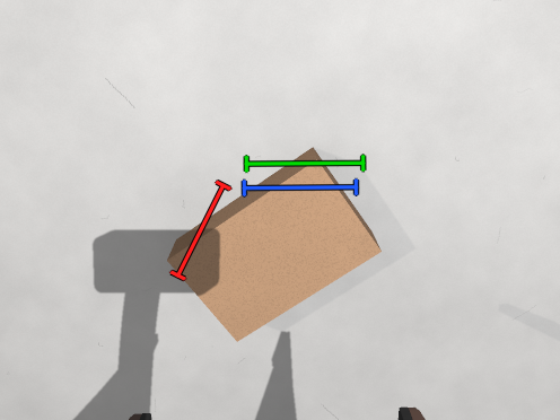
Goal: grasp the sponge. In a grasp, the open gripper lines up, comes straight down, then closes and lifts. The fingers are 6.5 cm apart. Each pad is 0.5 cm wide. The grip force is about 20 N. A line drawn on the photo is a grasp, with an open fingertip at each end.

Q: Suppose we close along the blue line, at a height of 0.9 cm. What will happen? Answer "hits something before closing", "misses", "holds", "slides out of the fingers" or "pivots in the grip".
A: slides out of the fingers
